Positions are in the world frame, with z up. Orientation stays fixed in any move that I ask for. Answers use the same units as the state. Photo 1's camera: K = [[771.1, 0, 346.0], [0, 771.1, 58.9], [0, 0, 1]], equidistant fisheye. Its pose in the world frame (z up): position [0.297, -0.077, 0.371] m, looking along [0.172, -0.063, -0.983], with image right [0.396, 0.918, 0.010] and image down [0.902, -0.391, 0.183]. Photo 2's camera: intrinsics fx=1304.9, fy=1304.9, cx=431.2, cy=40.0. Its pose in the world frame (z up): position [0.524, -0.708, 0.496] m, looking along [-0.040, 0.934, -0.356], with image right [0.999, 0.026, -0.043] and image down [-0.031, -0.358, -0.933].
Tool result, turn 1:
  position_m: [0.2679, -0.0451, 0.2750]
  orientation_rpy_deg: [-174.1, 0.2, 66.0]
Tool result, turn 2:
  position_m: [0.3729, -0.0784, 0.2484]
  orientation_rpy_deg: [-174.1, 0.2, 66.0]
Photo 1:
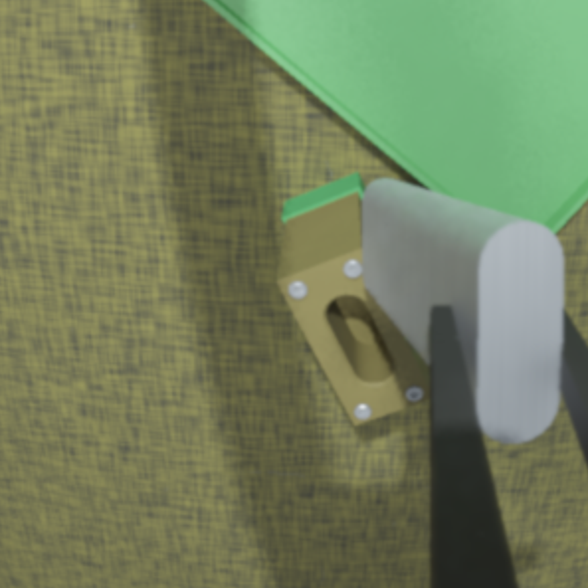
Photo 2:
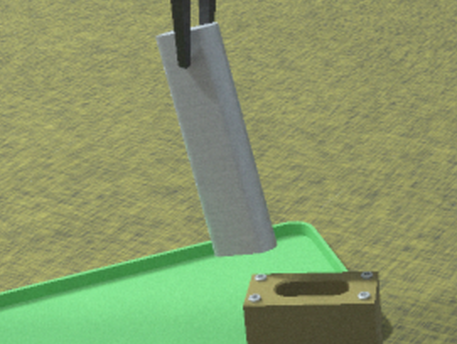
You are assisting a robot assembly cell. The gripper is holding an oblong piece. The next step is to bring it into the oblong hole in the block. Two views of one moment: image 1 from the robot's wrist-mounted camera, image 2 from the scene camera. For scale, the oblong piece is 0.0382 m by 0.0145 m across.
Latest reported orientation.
[-174.1, 0.2, 66.0]

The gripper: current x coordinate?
0.3729
